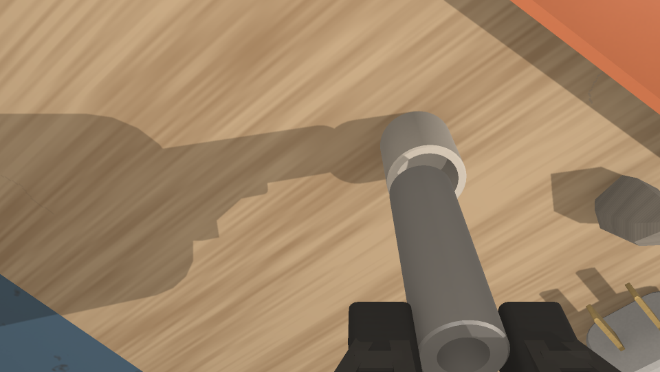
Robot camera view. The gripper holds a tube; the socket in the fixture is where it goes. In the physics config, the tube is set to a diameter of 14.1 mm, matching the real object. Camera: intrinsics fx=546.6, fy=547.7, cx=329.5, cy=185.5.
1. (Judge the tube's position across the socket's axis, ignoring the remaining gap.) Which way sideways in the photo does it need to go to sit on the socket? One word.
right
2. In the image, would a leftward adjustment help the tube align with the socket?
No
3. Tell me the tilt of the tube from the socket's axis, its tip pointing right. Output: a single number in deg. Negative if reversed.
0
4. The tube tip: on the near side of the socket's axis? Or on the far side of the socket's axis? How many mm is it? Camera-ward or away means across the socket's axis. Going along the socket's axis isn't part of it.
Near side, 2.8 mm
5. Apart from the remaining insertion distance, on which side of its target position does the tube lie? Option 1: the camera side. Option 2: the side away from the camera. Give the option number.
1
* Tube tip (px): (420, 193)
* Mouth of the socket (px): (426, 181)
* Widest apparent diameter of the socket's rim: 64 px
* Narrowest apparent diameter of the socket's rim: 53 px
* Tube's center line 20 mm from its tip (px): (435, 248)
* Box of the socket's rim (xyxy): [395, 153, 458, 207]
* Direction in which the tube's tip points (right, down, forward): [0.00, -0.52, 0.85]
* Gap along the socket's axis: 8.4 mm
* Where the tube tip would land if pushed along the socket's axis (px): (415, 174)
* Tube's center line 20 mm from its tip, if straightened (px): (435, 248)
